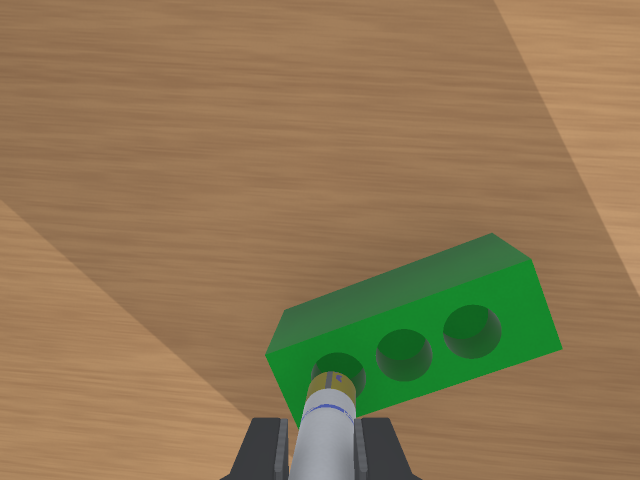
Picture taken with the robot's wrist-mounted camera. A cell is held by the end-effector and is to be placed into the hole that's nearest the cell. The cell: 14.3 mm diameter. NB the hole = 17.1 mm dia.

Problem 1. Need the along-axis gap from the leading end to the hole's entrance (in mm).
7.5 mm
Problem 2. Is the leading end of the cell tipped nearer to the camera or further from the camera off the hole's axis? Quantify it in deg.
further, 1 degree
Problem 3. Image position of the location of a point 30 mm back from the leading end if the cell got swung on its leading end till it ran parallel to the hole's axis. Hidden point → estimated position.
[325, 458]
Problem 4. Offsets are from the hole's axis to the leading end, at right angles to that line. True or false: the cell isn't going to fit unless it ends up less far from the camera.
True
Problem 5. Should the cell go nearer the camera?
Yes
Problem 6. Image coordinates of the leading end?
[332, 393]
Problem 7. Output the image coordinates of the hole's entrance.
[338, 378]
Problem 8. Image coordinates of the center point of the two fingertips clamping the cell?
[320, 463]
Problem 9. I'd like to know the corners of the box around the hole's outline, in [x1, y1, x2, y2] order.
[311, 352, 366, 403]
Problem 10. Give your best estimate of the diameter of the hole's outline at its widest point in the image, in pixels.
55 px
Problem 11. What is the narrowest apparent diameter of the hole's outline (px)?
51 px
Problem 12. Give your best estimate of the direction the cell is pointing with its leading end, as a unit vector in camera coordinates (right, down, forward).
[0.08, -0.16, 0.98]
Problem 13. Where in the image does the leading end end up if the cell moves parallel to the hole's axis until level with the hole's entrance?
[333, 381]
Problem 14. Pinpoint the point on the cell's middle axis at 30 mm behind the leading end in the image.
[324, 455]
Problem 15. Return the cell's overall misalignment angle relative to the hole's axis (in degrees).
1 degree
